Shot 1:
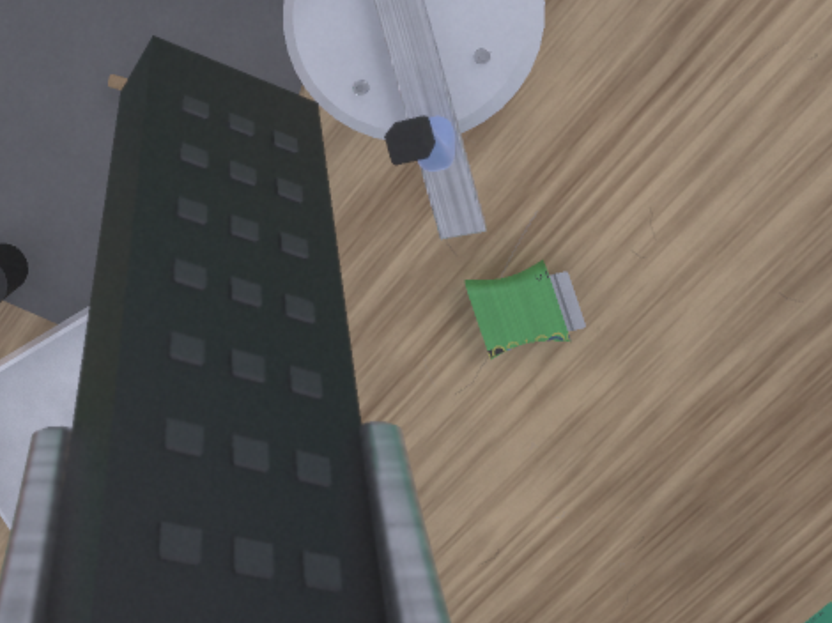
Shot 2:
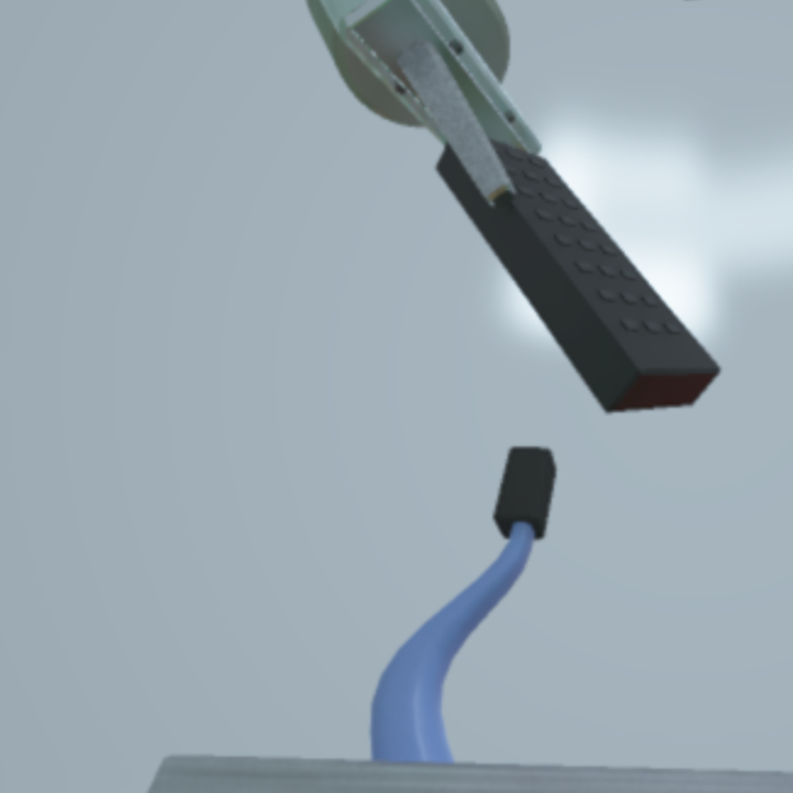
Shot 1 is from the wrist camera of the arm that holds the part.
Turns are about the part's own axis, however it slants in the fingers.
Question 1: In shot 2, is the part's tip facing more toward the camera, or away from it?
Toward
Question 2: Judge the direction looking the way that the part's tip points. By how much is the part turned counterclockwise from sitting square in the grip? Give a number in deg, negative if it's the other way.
-28
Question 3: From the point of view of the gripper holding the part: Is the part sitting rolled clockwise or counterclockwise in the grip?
Clockwise
